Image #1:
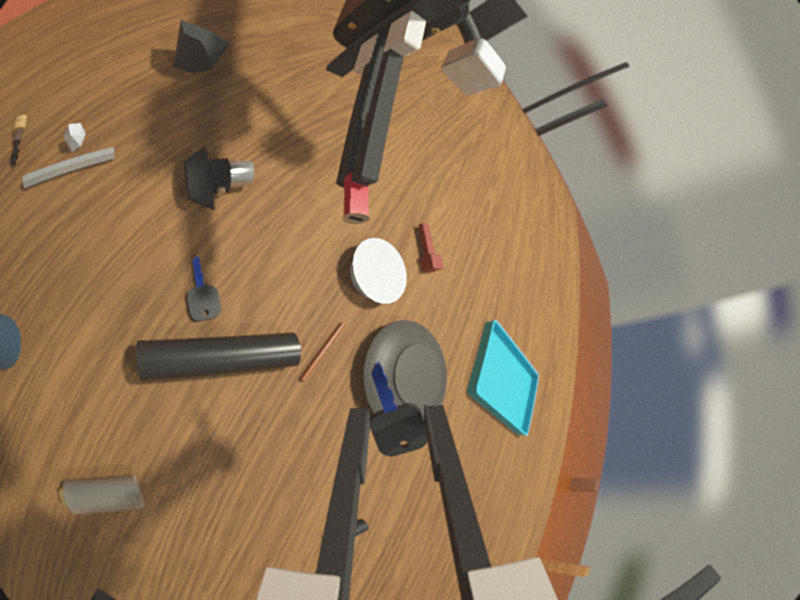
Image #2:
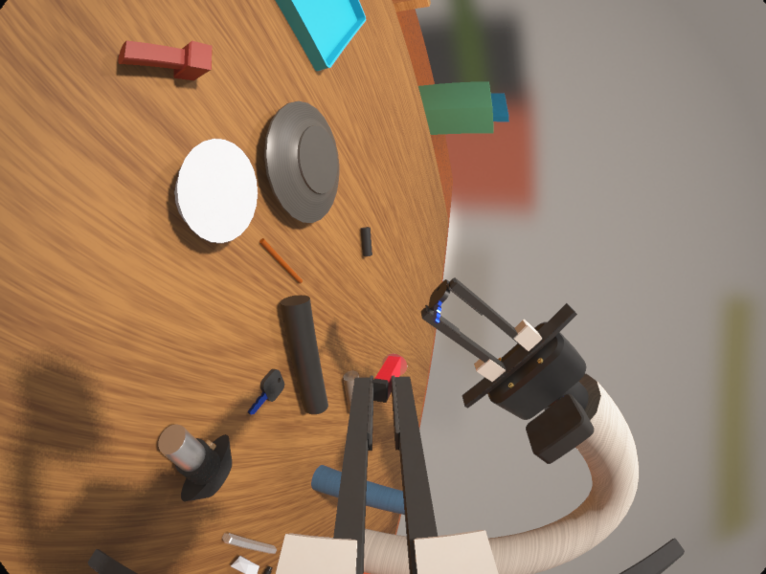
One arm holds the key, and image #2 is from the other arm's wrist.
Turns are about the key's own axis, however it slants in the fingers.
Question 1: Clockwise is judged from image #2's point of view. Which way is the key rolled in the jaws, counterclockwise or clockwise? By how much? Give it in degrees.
5 degrees counterclockwise
